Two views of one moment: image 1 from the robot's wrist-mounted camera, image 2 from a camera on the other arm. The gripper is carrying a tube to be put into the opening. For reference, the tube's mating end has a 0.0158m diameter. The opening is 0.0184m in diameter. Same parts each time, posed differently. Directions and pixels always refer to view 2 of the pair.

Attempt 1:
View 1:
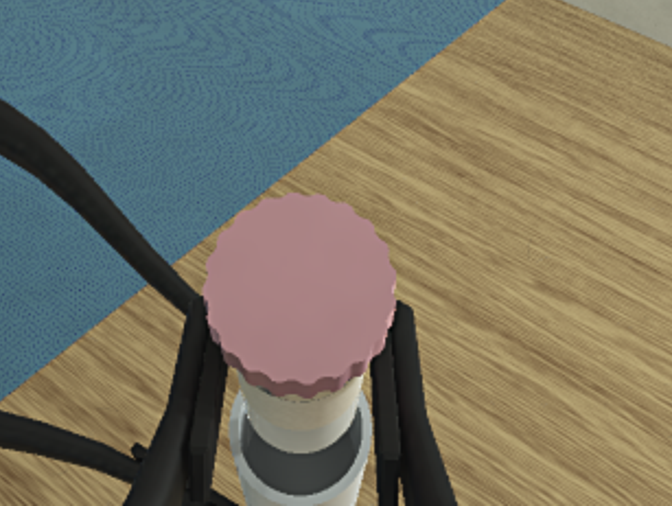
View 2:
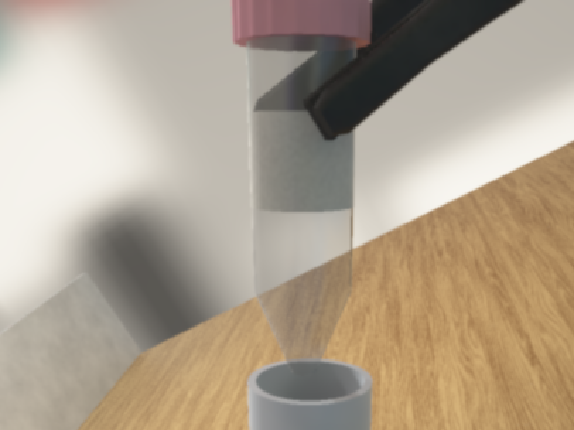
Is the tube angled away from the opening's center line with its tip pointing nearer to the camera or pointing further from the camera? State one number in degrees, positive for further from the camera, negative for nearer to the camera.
0
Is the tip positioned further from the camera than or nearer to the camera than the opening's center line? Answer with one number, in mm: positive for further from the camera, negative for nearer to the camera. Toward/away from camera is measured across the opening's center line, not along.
-0.5
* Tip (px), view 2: (303, 371)

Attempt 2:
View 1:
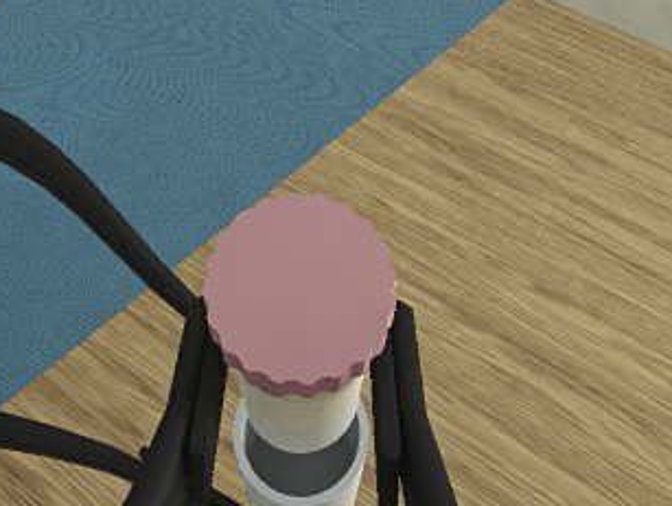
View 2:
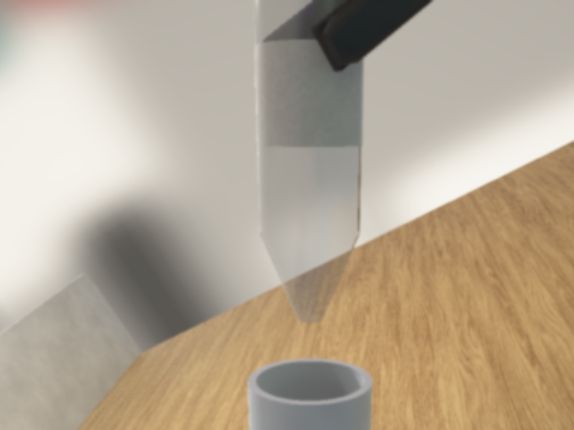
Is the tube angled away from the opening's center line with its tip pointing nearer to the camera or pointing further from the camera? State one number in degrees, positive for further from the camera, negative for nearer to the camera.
0
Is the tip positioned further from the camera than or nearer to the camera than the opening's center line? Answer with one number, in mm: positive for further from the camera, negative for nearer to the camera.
0.0
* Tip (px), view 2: (310, 319)

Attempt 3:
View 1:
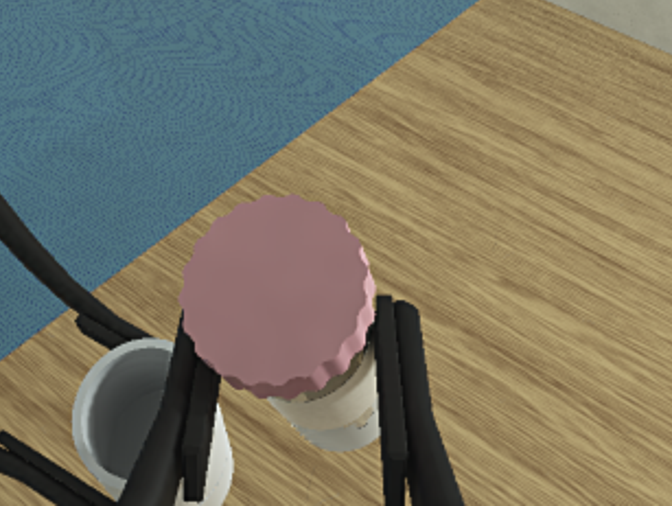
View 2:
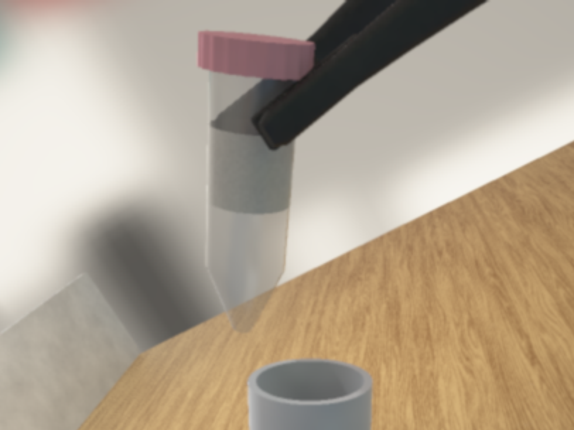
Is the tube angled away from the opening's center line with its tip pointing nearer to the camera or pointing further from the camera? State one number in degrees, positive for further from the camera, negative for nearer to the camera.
10
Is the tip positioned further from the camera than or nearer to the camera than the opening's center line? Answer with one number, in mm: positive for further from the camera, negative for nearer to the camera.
28.6
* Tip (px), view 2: (242, 328)
